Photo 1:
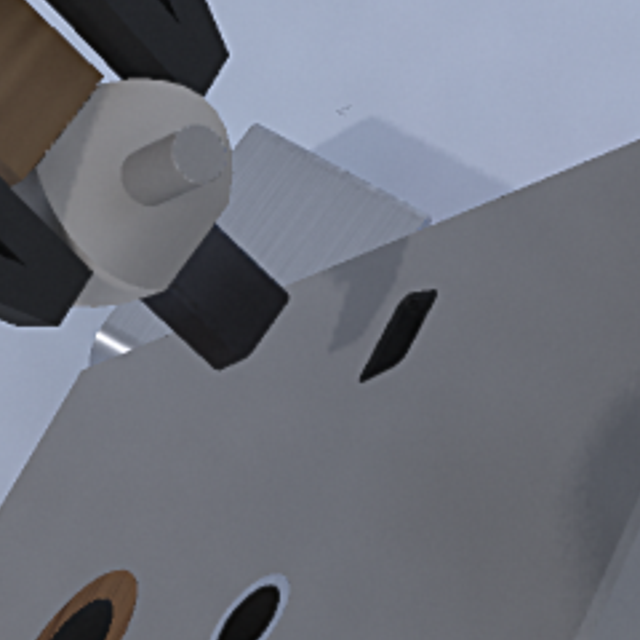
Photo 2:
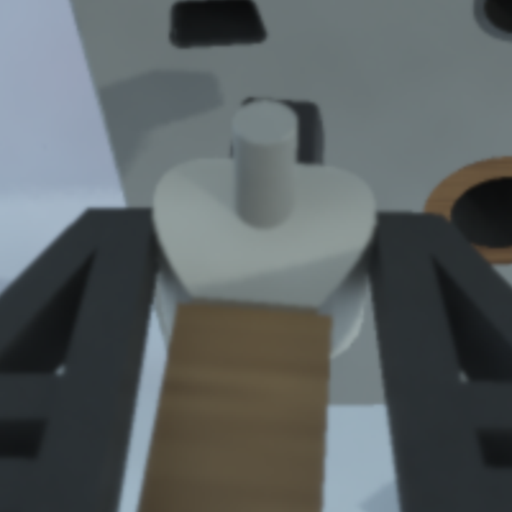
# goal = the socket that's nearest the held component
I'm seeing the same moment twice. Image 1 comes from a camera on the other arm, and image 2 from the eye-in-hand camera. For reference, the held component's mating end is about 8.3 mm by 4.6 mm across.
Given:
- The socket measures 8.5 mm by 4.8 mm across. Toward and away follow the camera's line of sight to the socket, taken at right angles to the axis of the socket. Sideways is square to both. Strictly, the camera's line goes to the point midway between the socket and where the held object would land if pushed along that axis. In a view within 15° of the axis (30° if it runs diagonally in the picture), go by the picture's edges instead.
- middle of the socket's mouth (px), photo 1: [400, 332]
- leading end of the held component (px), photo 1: [256, 330]
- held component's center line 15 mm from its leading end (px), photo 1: [123, 204]
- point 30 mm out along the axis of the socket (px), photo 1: [123, 92]
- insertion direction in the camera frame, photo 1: [0.76, 0.59, 0.28]
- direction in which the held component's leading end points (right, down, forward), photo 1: [0.73, 0.64, 0.25]
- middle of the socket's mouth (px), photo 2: [215, 22]
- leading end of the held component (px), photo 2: [280, 117]
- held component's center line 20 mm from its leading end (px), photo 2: [258, 298]
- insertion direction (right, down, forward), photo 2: [0.04, -0.66, 0.75]
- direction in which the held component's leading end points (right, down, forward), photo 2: [0.10, -0.66, 0.74]
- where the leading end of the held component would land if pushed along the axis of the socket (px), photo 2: [281, 55]
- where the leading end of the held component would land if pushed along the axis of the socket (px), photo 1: [338, 399]
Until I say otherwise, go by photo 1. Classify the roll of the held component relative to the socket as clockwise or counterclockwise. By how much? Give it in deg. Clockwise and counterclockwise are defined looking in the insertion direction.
6° clockwise
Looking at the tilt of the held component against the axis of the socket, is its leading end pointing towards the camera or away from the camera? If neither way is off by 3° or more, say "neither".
neither
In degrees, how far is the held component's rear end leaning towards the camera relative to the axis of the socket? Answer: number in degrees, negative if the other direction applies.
-2
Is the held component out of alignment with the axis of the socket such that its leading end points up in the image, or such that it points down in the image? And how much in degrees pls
3° down
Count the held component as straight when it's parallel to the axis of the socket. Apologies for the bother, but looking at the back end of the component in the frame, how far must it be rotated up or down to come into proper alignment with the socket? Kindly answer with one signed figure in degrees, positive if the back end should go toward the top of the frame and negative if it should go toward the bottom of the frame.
-3°
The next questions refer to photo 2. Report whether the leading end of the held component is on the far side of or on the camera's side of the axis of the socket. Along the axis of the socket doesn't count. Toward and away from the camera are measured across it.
far side
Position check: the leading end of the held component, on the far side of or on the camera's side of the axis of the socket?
far side
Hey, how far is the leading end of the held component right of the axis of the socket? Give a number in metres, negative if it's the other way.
0.0065
